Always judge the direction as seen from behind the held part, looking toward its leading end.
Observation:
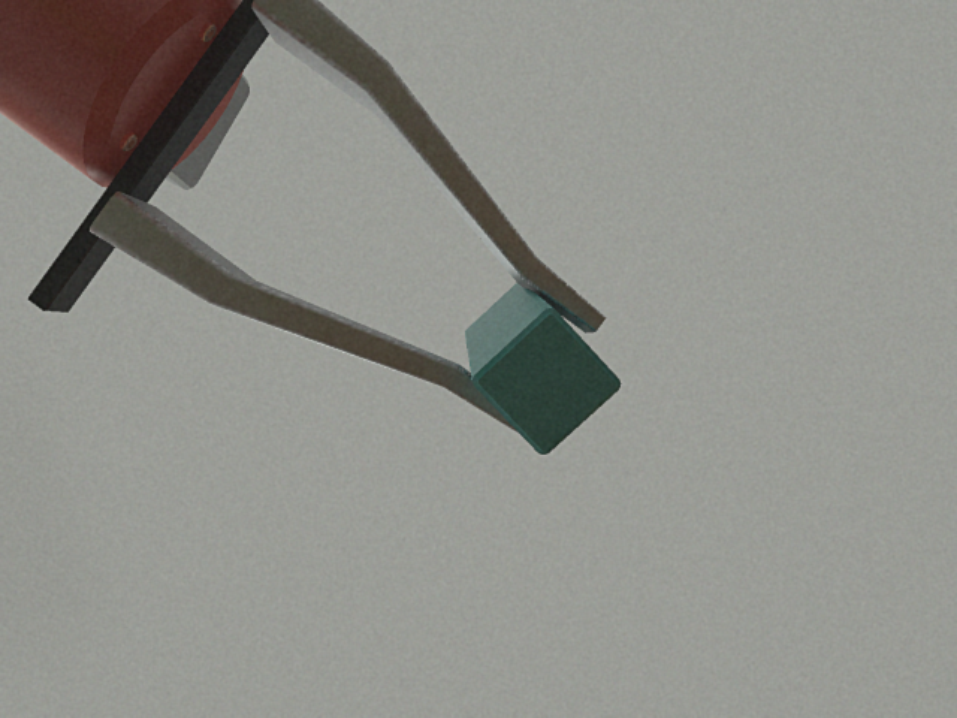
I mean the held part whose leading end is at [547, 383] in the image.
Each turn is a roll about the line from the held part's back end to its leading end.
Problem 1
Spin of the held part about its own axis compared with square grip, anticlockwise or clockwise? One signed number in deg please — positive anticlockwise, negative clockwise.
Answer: 10
